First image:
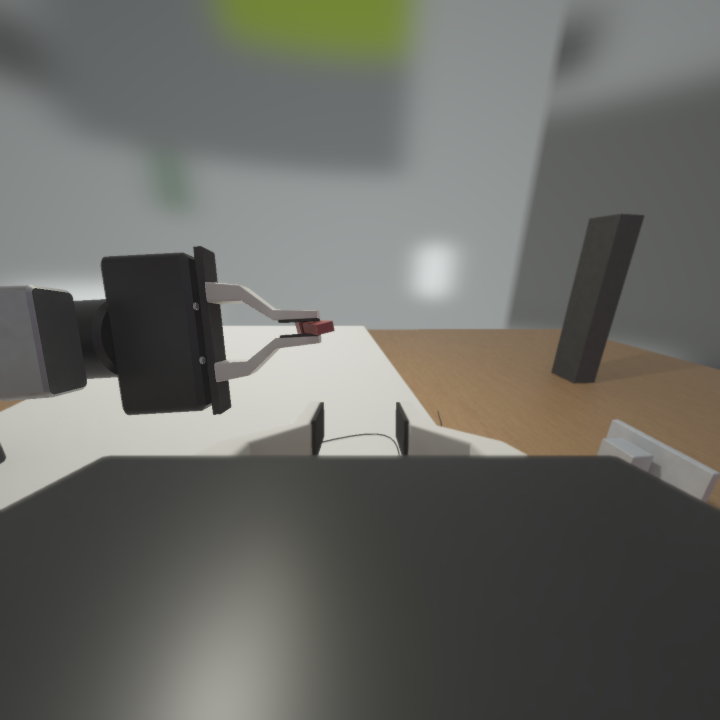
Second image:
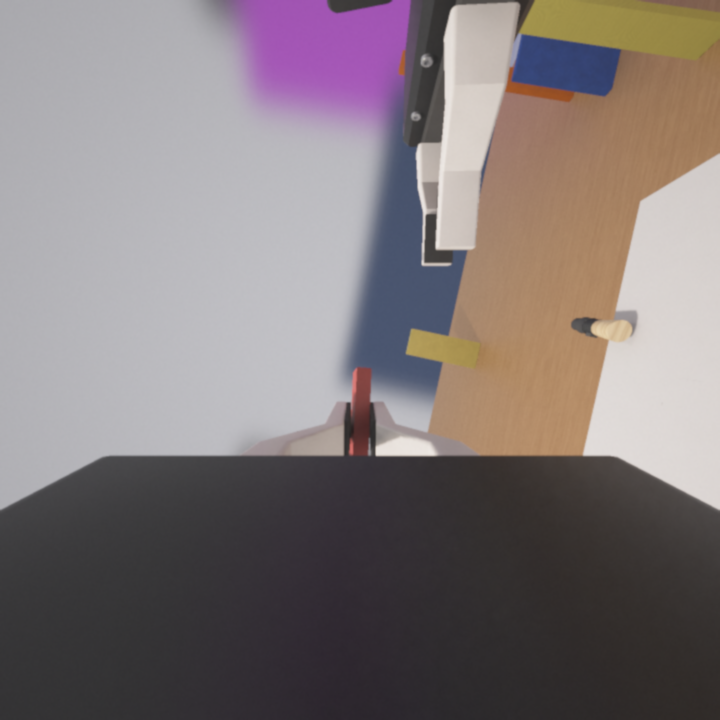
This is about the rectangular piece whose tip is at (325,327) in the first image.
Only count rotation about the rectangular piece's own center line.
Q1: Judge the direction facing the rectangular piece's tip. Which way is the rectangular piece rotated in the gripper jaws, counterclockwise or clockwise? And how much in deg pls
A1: counterclockwise, 10°
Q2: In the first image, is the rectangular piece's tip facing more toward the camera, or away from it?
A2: toward
